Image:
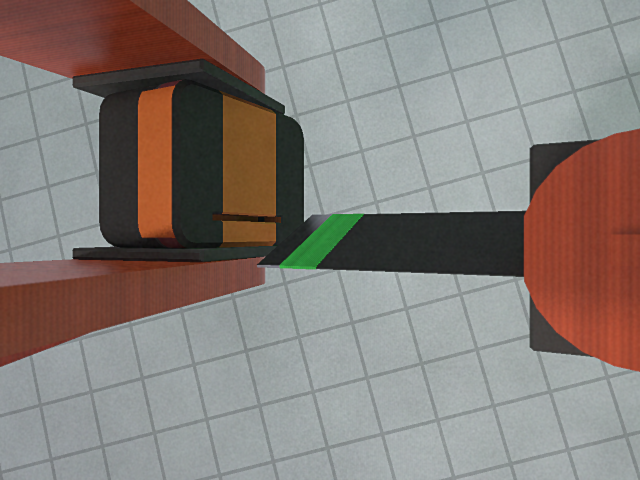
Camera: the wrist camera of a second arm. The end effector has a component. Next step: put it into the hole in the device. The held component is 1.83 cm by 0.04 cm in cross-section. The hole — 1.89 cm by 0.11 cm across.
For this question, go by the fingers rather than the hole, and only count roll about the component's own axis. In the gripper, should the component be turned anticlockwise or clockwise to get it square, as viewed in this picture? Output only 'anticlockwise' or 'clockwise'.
clockwise

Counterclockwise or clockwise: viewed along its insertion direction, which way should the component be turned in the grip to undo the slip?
It should be turned clockwise in the grip.

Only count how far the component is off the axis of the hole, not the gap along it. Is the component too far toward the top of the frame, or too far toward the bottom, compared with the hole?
Too far toward the bottom

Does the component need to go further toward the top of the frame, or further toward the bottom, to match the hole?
Further toward the top

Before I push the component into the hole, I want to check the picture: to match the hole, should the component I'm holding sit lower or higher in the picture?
higher

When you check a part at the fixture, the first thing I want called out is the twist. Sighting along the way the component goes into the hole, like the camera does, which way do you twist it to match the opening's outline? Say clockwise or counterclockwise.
clockwise
